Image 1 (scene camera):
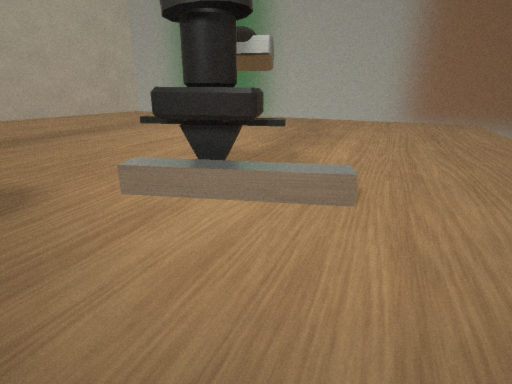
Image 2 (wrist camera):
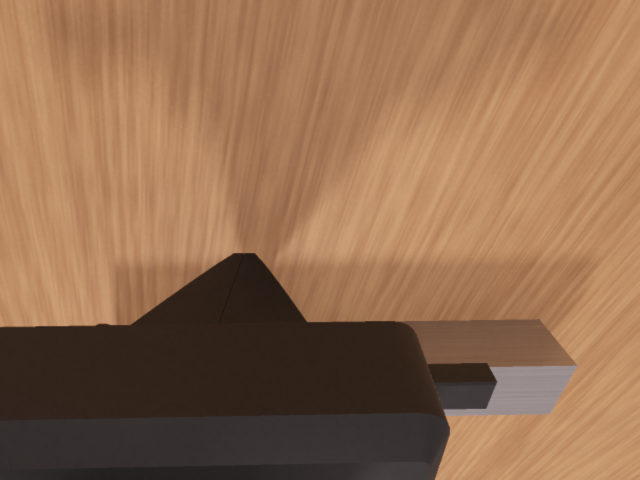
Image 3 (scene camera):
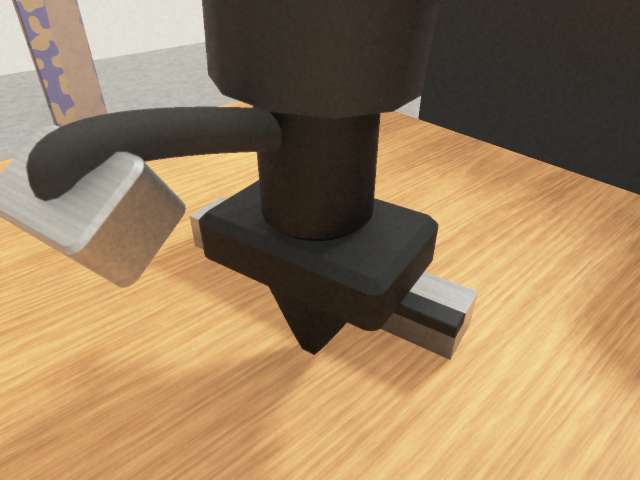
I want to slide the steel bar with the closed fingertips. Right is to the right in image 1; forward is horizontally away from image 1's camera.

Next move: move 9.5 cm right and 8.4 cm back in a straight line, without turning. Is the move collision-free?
No.
